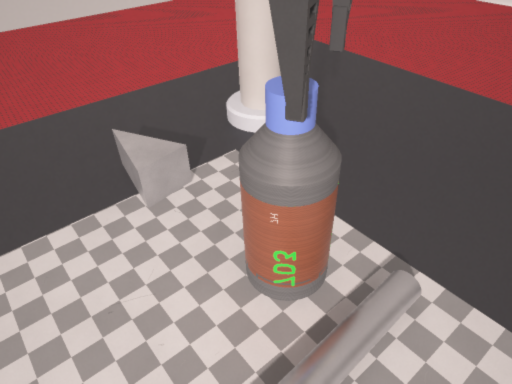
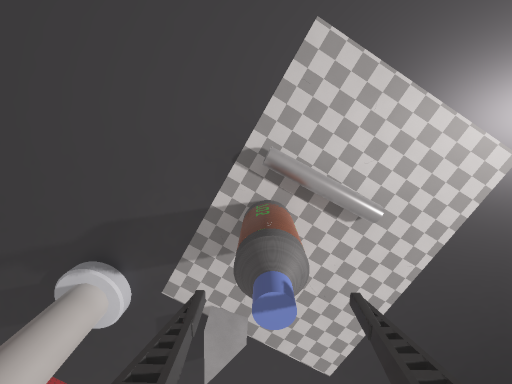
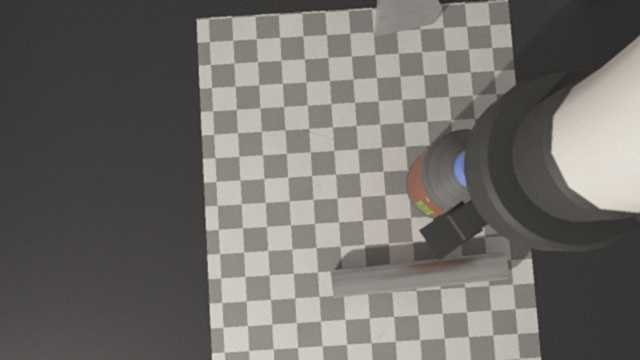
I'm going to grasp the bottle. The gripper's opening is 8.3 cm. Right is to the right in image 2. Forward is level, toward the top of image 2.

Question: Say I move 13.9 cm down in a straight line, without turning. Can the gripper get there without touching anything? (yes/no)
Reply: no
